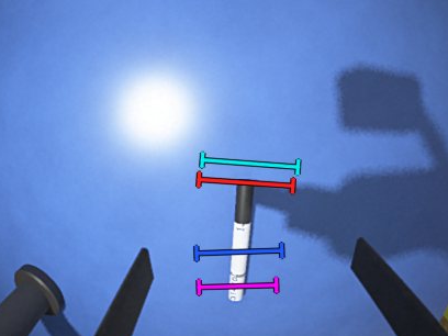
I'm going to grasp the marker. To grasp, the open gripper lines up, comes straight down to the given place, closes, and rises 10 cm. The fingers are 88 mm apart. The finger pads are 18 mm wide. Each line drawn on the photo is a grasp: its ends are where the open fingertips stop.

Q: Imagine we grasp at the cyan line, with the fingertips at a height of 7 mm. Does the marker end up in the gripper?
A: No
